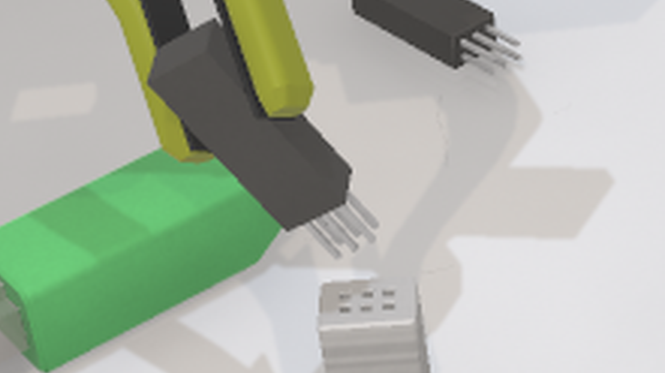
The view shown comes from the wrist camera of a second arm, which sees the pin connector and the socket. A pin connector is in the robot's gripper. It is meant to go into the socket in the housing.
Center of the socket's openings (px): [367, 300]
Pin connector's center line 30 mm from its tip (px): [196, 67]
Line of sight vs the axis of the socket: 52.0°
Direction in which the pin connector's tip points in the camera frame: [0.62, 0.68, 0.39]
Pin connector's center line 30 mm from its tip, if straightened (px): [321, 24]
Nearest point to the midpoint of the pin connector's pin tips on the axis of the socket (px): [362, 274]
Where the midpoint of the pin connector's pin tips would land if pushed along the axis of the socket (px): [361, 267]

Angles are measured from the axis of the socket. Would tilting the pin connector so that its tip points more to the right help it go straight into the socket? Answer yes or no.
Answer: no

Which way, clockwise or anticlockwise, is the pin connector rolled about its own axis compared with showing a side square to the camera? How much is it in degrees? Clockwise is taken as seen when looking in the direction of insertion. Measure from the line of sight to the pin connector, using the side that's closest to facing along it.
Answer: Clockwise, 33.2°

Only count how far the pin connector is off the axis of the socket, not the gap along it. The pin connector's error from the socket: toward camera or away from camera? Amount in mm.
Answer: Away from camera, 6.3 mm.

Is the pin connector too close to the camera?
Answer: No.
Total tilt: 29.2°
